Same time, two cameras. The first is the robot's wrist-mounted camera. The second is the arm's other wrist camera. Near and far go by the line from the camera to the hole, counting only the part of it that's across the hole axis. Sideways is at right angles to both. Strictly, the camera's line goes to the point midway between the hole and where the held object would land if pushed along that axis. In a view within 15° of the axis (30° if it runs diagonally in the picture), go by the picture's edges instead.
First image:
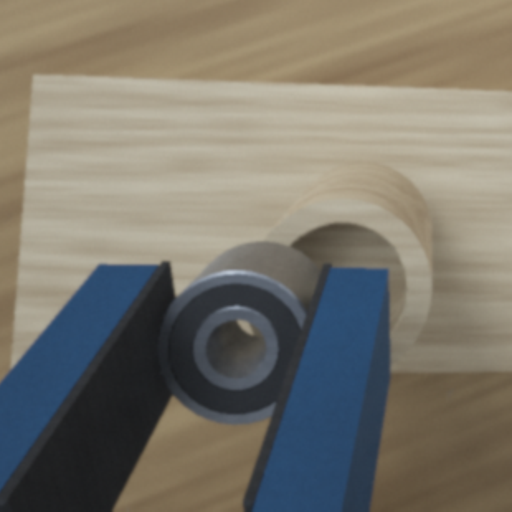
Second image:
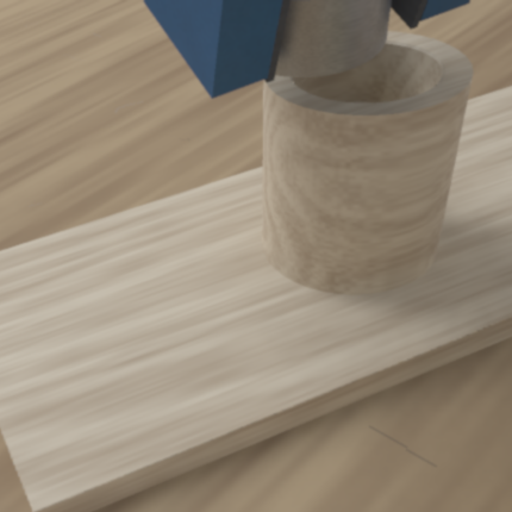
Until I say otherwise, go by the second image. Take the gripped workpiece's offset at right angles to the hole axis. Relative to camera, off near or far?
Near
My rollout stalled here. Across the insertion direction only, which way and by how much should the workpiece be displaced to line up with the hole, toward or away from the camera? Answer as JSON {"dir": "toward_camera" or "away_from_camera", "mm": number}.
{"dir": "away_from_camera", "mm": 7}
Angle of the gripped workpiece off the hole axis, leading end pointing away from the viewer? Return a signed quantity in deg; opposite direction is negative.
6
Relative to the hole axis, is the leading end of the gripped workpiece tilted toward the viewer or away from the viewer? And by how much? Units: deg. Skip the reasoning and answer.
6° away
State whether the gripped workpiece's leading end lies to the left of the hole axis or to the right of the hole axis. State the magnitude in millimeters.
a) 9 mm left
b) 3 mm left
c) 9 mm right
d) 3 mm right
a
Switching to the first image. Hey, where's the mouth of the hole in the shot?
(339, 291)
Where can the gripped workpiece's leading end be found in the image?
(262, 310)
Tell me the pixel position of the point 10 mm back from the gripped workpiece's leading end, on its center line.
(239, 343)
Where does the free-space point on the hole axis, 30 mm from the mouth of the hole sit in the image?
(306, 380)
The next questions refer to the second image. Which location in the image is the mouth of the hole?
(365, 69)
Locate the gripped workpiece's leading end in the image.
(307, 37)
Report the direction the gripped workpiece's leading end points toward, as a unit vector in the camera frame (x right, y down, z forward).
[0.13, 0.65, 0.75]
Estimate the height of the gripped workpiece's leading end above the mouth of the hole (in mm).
8
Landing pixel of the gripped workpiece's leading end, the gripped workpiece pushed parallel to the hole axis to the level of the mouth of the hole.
(305, 87)
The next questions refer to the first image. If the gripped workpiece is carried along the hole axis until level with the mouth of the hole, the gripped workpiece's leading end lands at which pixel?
(274, 291)
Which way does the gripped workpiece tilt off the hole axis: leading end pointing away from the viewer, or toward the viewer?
toward
